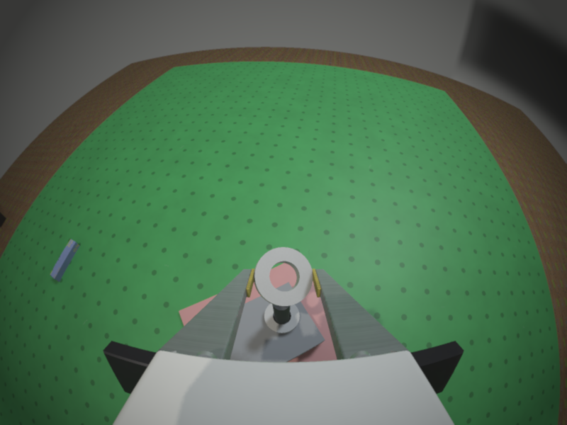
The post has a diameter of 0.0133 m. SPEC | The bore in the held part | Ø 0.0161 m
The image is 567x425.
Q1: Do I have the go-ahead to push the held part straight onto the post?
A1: No. Swing the held part's upper end 13° left and 16° farther from the camera, pivoting on its lower end. Move the held part 1.1 mm left. Then push it straight on.

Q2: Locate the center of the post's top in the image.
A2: (281, 301)

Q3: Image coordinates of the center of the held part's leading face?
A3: (282, 277)

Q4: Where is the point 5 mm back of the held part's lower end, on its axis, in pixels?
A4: (284, 276)

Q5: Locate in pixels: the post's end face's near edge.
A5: (281, 310)

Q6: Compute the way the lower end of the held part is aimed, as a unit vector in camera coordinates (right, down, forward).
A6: [-0.24, 0.37, 0.90]

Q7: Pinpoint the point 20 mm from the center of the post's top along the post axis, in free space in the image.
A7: (280, 292)

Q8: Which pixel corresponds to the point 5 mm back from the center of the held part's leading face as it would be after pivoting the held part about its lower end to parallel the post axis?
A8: (282, 273)

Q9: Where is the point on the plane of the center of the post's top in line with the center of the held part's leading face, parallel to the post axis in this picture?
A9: (282, 300)
